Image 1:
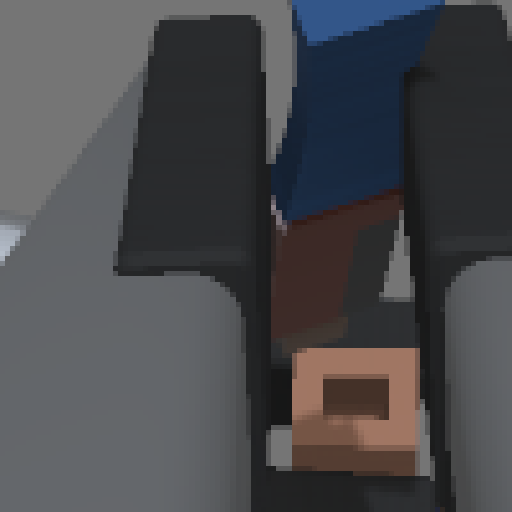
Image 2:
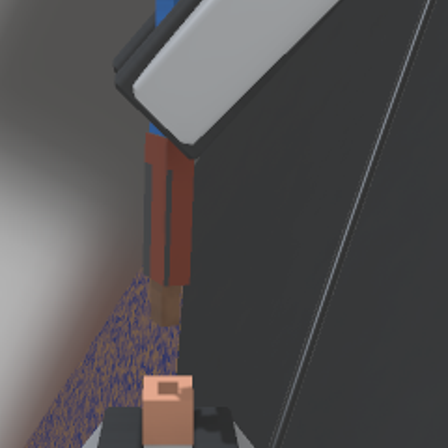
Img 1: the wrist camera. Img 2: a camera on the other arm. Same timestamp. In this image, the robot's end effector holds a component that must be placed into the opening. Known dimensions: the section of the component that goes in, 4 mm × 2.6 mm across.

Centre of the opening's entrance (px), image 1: [355, 397]
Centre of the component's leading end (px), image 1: [306, 329]
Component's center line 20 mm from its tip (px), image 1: [328, 209]
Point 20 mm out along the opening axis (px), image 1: [355, 281]
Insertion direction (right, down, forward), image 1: [0.00, 0.42, 0.91]
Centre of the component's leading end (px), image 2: [164, 322]
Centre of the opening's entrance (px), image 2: [167, 387]
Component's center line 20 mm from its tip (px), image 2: [168, 167]
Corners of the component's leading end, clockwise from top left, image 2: [149, 319], [167, 317], [179, 325], [160, 327]
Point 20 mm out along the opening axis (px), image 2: [167, 248]
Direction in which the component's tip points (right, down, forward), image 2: [-0.03, 0.92, 0.40]
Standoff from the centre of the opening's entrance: 11 mm
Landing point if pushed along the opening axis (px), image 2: [164, 397]
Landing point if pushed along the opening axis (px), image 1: [309, 390]
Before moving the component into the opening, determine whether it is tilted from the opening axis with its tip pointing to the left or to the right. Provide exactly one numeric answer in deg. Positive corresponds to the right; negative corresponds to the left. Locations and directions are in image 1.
-5
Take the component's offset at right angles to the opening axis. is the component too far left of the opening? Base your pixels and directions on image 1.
yes
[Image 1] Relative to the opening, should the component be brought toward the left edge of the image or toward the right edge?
It should be brought toward the right edge.
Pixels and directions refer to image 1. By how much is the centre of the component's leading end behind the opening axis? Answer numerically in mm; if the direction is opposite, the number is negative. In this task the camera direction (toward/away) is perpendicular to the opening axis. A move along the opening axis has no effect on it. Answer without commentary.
1
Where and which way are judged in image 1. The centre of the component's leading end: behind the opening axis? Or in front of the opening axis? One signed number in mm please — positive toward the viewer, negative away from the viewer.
-1
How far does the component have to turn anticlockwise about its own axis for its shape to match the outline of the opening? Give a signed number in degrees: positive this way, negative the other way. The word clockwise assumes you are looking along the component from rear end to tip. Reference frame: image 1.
-22
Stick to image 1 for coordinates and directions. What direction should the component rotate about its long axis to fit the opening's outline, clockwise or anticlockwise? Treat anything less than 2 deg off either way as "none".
Clockwise
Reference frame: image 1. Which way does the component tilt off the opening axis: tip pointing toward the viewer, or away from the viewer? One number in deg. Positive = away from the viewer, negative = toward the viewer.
2
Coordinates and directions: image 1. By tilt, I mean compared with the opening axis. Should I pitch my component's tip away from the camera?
No.
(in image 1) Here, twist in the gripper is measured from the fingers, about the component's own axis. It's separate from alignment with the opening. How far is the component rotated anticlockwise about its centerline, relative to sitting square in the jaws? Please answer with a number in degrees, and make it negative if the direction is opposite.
19
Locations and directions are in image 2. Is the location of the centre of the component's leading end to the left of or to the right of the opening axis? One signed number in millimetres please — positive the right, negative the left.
0
